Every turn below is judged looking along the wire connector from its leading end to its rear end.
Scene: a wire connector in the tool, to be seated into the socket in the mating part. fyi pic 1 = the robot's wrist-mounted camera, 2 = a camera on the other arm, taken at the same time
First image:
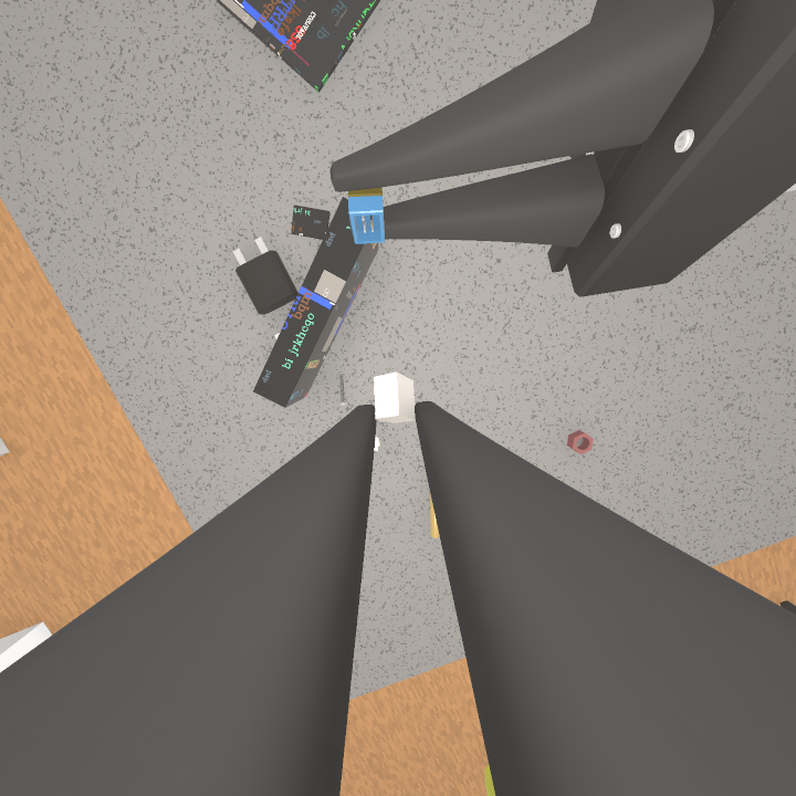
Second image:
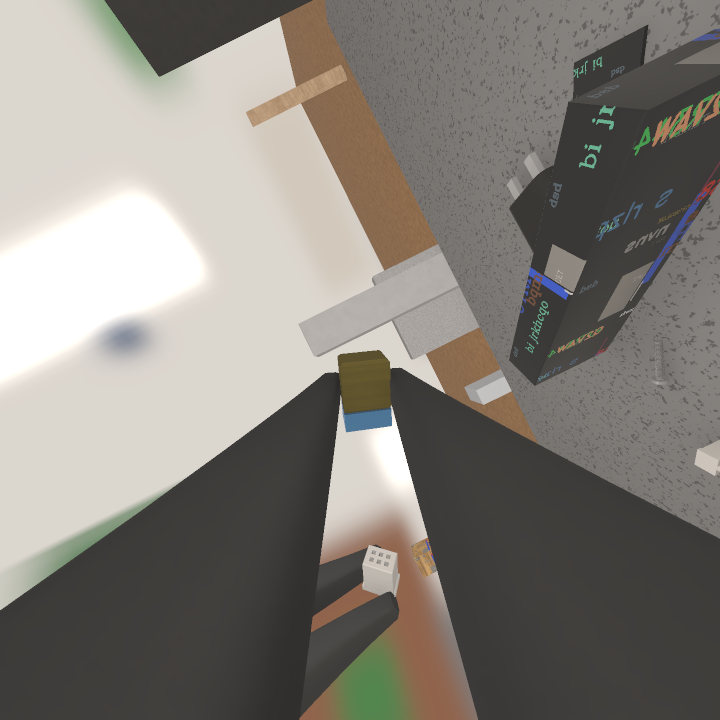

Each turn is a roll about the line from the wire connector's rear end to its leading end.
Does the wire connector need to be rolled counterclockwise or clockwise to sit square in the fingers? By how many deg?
counterclockwise, 28°
